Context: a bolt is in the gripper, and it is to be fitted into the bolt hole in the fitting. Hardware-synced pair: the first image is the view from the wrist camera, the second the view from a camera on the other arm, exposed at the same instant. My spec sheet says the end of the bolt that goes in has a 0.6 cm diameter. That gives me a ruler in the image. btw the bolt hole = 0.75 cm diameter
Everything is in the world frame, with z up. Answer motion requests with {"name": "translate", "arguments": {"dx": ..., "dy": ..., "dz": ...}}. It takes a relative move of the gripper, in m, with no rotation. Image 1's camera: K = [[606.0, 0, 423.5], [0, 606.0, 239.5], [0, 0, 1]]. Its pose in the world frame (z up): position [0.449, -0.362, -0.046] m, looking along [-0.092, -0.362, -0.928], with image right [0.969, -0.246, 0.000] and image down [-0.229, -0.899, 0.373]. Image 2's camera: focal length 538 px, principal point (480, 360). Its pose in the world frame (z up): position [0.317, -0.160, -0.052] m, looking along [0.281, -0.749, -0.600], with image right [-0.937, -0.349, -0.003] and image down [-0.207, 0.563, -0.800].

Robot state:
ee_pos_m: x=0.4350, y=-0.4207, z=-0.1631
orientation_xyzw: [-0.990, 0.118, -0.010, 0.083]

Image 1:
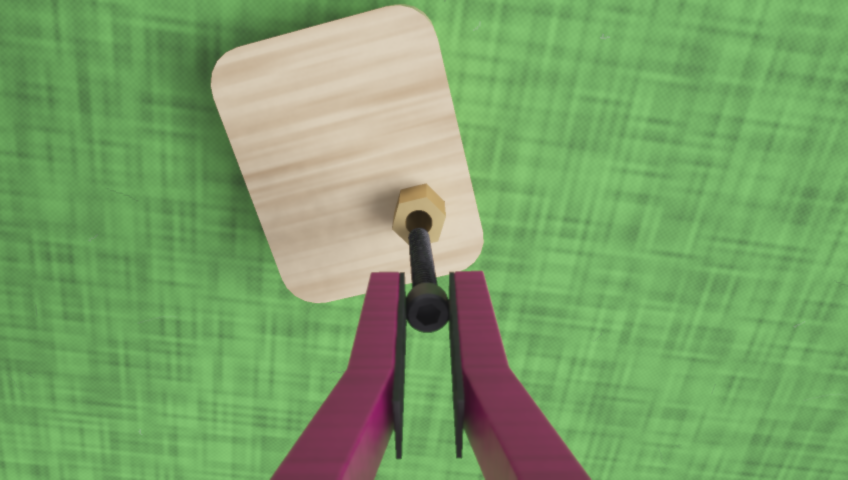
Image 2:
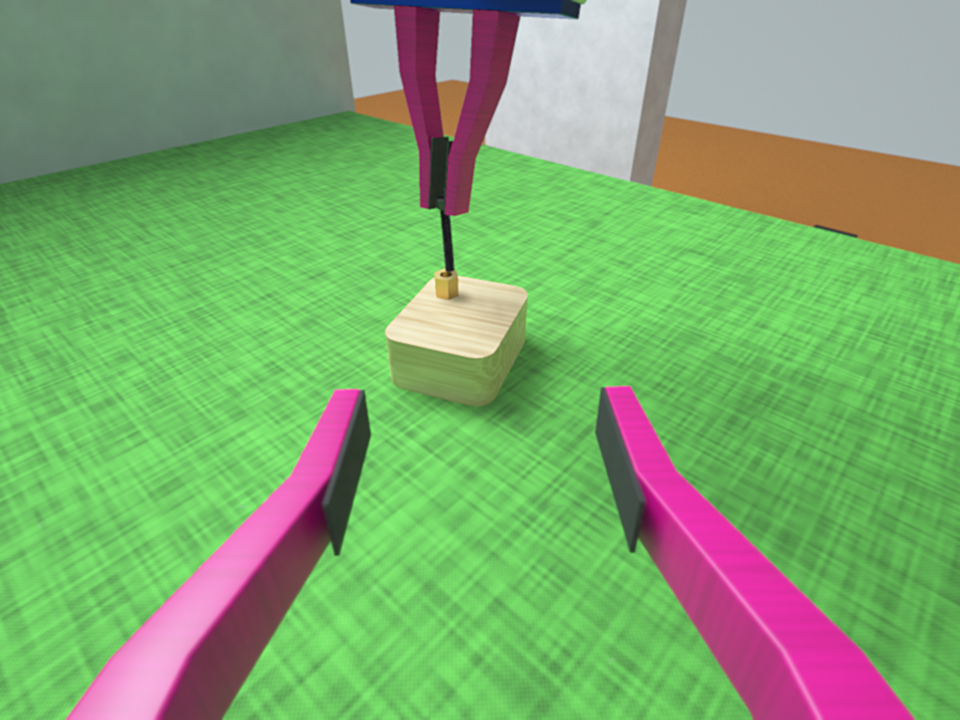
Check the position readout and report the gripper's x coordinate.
0.4350 m
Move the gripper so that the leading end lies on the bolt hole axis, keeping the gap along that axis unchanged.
{"name": "translate", "arguments": {"dx": 0.0009, "dy": 0.0037, "dz": 0.0000}}
